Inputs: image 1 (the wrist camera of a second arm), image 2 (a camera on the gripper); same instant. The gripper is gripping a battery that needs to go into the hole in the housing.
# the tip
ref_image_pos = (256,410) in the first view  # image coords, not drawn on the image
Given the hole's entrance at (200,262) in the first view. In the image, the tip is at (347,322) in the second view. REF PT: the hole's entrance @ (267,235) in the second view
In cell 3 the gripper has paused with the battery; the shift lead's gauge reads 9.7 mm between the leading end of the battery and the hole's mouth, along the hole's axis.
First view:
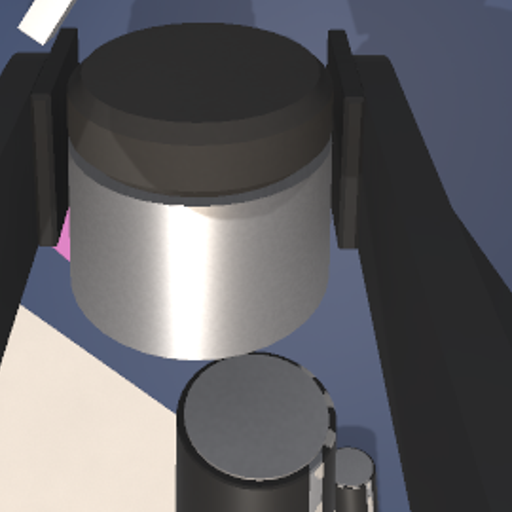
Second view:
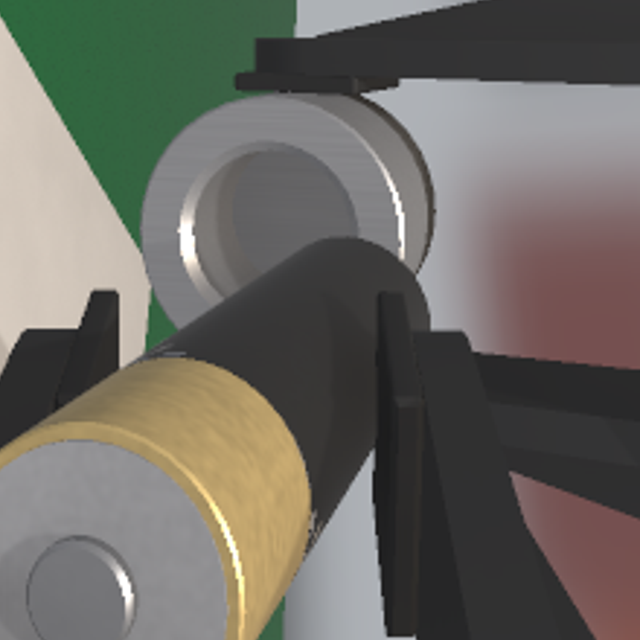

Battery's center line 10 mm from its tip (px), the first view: (254,488)
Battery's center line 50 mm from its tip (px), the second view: (182,493)
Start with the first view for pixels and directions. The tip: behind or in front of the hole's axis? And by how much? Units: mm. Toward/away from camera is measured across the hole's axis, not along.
In front, 11.8 mm
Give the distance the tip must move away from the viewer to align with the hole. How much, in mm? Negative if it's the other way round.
11.8
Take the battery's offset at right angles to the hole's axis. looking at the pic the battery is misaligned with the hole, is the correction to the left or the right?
to the left
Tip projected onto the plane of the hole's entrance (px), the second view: (365,302)
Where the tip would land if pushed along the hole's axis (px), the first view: (257,332)
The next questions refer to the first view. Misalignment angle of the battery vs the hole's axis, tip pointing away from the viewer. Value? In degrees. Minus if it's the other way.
0
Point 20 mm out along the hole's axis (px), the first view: (200,405)
